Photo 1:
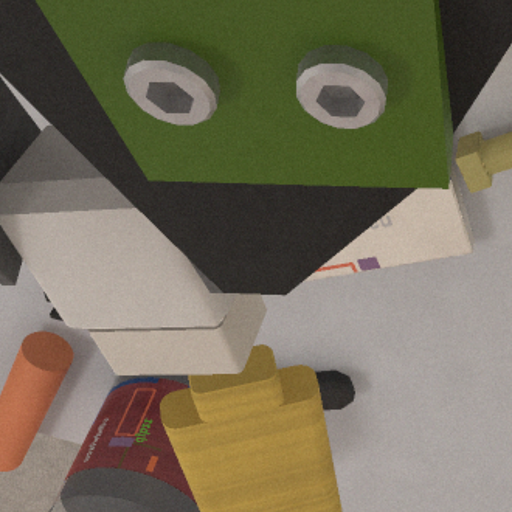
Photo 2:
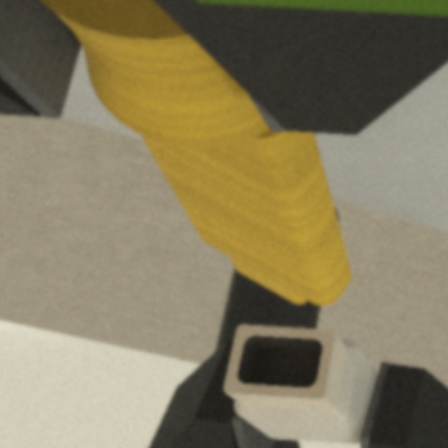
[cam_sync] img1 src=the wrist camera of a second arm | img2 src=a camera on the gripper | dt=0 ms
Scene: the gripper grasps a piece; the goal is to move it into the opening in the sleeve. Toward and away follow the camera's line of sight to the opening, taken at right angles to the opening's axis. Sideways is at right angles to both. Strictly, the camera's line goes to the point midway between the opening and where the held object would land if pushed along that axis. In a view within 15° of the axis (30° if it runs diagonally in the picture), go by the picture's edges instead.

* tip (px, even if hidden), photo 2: (282, 269)
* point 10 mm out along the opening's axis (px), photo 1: (223, 399)
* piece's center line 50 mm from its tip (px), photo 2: (183, 40)
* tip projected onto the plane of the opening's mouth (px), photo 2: (311, 306)

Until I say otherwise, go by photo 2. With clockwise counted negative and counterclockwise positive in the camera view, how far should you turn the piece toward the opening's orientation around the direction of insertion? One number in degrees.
+24°

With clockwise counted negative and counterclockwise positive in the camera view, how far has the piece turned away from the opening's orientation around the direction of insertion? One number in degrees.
-24°
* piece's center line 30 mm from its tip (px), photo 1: (270, 496)

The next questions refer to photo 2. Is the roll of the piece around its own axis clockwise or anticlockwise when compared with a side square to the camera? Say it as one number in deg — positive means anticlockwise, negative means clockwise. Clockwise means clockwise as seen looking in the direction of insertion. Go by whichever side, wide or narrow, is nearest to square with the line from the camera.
35

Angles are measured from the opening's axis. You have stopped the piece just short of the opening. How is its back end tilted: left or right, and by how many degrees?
Right, 8°

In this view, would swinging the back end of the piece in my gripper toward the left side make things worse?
No
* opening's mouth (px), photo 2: (280, 361)

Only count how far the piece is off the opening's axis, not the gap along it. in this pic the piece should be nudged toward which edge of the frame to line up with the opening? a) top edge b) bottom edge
b

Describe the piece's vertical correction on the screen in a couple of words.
Move it down
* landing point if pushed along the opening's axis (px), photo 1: (193, 288)
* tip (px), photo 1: (231, 368)
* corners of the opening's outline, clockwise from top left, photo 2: (245, 334), (324, 339), (315, 388), (234, 383)
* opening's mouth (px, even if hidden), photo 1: (192, 340)

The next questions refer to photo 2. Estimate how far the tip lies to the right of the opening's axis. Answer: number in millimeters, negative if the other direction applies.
3.8

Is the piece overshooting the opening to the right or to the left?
right
